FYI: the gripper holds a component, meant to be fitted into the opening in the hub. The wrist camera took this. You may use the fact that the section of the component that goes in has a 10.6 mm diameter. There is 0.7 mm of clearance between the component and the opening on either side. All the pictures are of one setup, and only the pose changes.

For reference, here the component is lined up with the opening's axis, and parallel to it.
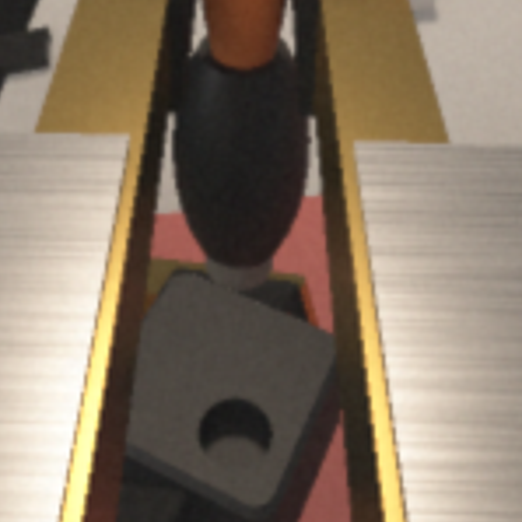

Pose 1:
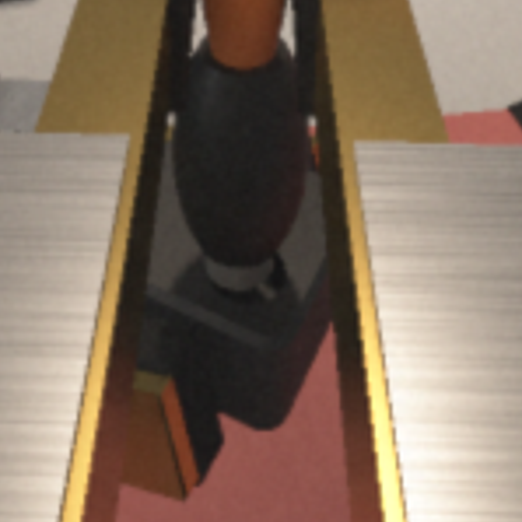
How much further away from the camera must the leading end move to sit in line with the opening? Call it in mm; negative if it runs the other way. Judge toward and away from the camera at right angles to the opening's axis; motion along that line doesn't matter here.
-0.9
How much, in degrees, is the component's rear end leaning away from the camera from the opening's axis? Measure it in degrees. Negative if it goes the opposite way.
0
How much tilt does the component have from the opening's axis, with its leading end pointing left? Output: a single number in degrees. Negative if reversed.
-2

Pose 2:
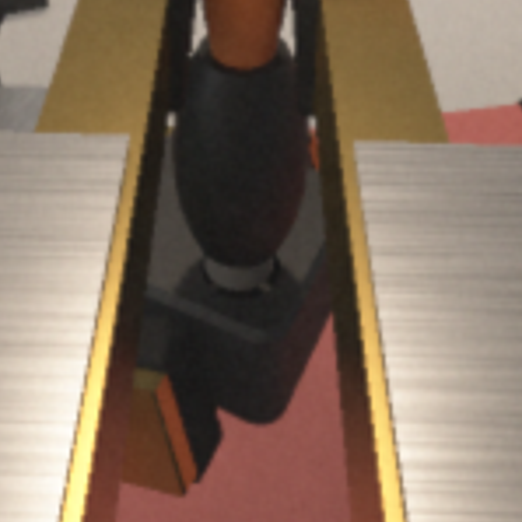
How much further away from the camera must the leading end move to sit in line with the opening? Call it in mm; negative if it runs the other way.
-0.4
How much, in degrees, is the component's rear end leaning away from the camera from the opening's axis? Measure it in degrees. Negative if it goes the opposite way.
0
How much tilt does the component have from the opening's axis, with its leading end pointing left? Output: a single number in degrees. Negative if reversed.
0

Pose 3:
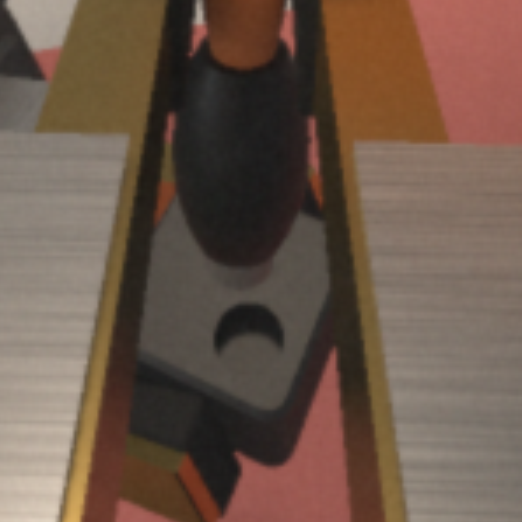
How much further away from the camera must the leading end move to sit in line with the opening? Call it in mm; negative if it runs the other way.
+4.1
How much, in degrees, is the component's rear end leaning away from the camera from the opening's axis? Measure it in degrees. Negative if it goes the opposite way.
+14
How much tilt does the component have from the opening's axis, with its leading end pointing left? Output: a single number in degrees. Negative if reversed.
+5

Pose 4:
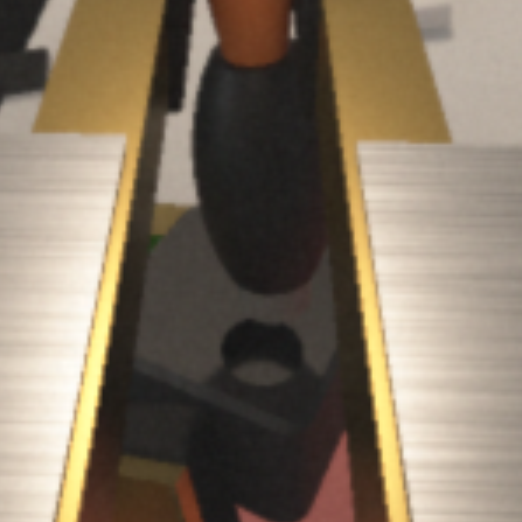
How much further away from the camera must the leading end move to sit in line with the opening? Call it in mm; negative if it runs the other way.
+0.2
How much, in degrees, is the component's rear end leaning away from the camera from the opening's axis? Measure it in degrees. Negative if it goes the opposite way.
+4
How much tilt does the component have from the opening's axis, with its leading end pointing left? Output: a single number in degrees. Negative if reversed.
-6
